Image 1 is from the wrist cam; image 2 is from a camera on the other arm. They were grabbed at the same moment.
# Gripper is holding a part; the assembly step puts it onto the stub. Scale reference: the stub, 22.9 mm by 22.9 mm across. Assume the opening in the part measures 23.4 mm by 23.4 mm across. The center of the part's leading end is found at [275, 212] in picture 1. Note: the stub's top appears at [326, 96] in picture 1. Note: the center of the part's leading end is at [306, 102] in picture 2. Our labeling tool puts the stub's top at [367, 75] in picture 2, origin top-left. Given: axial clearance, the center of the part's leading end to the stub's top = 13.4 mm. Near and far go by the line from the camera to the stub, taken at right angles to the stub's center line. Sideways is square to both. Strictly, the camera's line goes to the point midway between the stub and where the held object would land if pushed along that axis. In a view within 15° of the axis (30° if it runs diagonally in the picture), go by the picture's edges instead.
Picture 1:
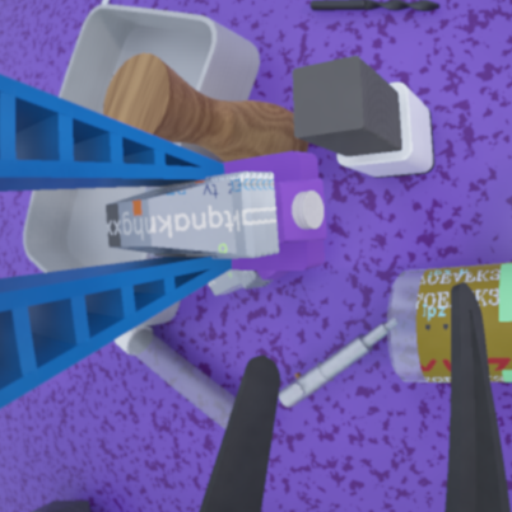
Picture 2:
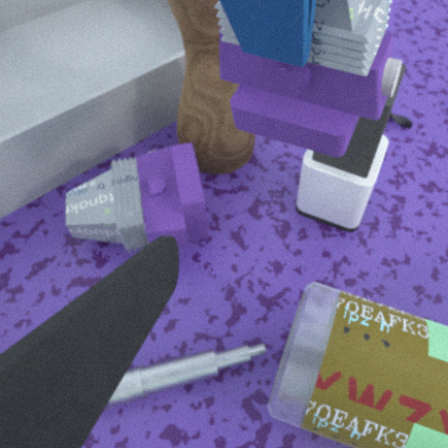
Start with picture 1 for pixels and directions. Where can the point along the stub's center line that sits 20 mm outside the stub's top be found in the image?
[293, 77]
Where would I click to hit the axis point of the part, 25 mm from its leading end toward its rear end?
[213, 217]
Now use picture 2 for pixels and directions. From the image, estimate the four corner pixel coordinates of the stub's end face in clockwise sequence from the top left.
[344, 46], [407, 65], [392, 107], [324, 85]
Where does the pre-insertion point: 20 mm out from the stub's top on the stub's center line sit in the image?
[381, 22]
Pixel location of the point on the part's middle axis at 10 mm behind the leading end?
[305, 74]
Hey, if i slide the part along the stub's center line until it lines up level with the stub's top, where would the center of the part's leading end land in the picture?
[301, 135]
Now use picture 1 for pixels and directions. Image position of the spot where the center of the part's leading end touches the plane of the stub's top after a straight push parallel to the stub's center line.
[298, 215]
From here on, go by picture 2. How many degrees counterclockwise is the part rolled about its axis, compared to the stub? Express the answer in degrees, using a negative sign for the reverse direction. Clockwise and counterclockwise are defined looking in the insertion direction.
0
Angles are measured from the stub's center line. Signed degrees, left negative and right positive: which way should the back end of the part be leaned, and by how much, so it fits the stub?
+6°
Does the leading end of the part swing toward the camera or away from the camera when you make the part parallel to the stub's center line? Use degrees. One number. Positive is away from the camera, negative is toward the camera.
-5
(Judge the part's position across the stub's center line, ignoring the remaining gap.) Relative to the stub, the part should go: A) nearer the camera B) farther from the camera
B
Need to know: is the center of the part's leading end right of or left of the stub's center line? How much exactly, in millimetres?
Left, 16.1 mm
